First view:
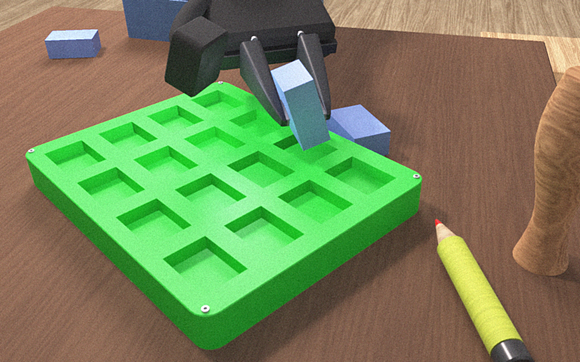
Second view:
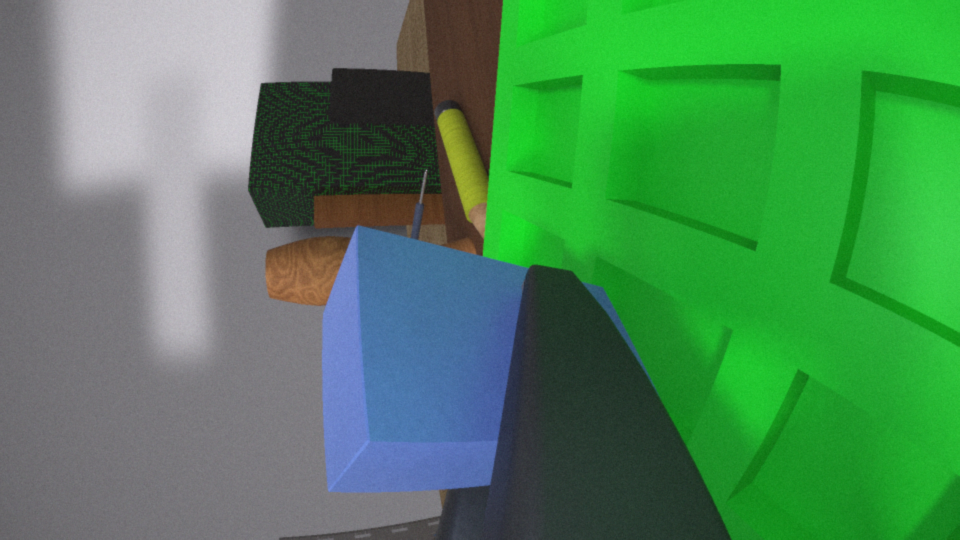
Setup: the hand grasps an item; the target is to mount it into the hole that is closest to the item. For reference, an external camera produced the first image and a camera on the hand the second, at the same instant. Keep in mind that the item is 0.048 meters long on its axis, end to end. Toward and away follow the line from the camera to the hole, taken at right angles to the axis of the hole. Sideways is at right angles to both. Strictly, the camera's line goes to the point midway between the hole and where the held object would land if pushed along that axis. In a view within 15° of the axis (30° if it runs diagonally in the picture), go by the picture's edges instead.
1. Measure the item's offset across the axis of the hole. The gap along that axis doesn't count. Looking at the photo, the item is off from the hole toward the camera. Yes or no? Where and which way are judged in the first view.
No

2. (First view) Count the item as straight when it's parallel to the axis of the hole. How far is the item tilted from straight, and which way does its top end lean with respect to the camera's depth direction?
9 degrees, top end toward the camera

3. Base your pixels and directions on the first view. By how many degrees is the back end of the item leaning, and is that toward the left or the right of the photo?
14°, toward the left.

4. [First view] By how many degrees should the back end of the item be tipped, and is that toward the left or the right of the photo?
14°, toward the right.

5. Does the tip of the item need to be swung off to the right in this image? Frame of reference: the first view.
No.

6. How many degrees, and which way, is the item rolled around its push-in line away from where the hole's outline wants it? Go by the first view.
26° clockwise.

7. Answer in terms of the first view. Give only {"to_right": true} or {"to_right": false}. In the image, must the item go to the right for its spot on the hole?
{"to_right": false}

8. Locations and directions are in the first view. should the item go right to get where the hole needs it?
no

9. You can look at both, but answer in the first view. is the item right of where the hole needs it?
yes
